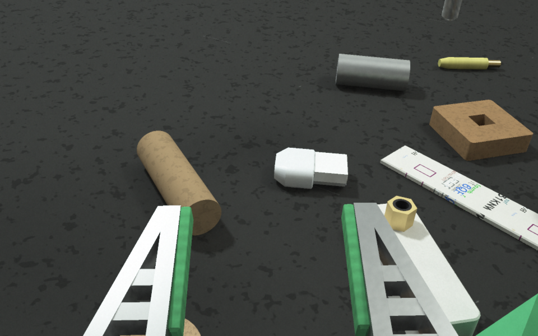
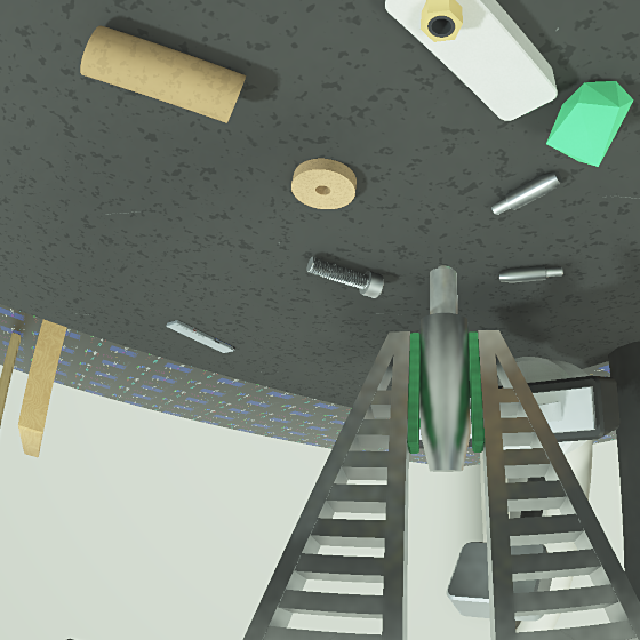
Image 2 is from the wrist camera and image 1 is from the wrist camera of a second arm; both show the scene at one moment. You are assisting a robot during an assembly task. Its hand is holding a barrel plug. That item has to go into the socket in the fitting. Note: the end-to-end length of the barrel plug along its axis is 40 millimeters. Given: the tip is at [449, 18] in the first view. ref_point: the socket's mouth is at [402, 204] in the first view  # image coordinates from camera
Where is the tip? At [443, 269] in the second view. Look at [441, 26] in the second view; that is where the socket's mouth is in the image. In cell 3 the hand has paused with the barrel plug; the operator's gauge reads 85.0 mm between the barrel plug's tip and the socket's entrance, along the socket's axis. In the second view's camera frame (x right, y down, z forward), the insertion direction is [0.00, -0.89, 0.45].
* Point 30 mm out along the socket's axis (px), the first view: [415, 148]
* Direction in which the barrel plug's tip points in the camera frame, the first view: [-0.03, 0.77, 0.64]
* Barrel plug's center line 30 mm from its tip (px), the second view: [445, 418]
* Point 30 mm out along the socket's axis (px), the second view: [440, 88]
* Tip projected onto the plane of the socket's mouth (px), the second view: [443, 26]
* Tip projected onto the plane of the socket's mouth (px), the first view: [403, 205]
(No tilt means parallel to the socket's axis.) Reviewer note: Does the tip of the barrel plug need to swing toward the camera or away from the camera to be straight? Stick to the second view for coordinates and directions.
The tip needs to swing 4° away from the camera.
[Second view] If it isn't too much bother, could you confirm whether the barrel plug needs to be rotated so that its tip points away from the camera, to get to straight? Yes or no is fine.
Yes
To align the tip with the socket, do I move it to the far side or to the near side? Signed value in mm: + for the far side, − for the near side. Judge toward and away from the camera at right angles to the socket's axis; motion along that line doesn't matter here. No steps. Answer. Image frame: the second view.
-0.1
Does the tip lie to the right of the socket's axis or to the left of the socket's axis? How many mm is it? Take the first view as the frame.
Right, 0.6 mm
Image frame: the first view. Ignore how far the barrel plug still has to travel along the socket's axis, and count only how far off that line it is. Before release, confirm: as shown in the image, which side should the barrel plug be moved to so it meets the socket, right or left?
Left
